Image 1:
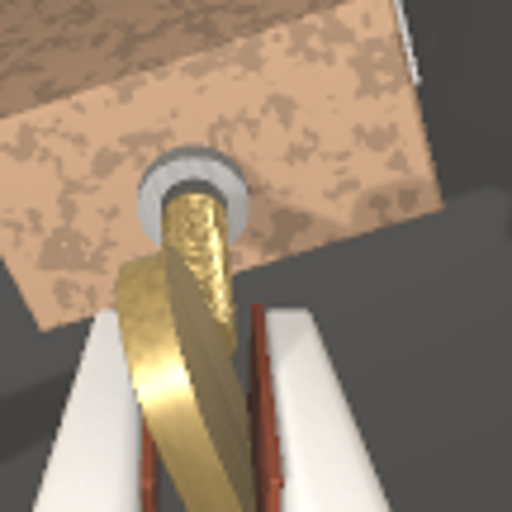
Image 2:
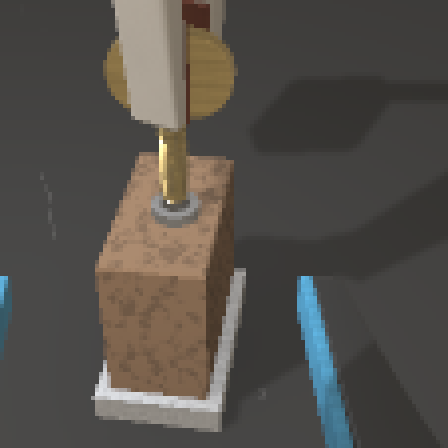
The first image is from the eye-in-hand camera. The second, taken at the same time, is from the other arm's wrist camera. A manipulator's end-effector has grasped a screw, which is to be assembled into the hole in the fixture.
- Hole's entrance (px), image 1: x=193, y=209
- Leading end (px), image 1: x=194, y=220
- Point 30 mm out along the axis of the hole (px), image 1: x=199, y=351
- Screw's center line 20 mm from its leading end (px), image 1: x=197, y=312
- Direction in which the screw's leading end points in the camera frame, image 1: [-0.06, -0.64, 0.77]
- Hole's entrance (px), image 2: x=175, y=202
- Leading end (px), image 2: x=174, y=194
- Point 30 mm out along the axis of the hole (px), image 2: x=171, y=107
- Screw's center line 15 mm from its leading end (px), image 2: x=172, y=148
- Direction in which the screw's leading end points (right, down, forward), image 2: [0.05, 0.75, 0.65]
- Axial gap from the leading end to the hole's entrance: 3 mm
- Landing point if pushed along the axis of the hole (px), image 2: x=175, y=202
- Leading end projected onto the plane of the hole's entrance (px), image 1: x=193, y=209

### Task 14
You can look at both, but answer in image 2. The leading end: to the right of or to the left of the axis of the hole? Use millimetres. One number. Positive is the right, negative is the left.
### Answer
0

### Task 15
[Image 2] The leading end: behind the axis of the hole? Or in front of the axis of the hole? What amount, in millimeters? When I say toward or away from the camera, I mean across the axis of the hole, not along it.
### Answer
0 mm
